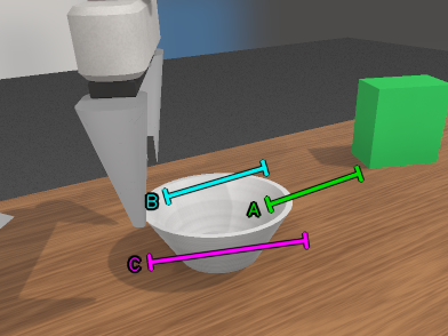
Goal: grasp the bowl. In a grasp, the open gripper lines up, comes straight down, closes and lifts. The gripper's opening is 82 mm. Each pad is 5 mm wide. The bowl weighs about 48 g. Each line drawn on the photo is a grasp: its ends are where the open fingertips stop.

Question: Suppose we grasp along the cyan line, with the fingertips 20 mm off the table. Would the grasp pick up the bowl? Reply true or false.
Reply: false
